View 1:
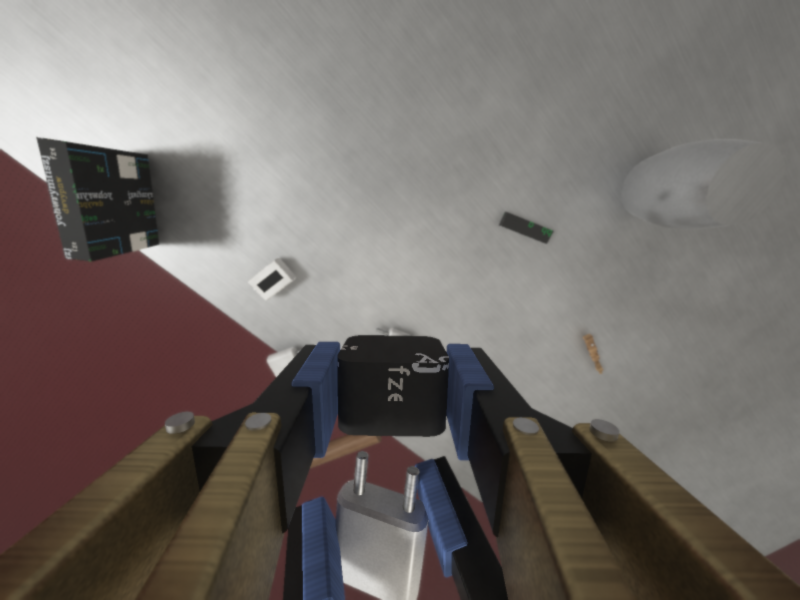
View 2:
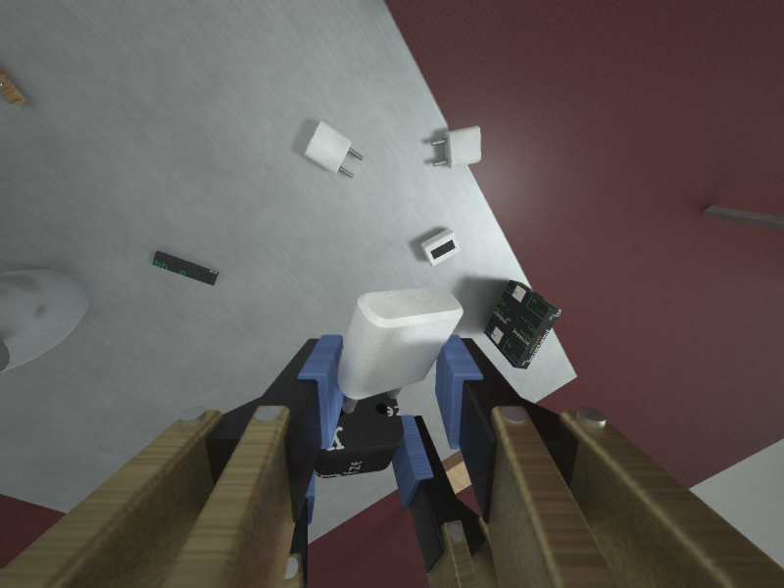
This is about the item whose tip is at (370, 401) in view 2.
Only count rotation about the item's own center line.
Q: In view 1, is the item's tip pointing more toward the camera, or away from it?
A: toward
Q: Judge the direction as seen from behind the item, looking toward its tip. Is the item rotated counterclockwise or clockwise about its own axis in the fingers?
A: counterclockwise
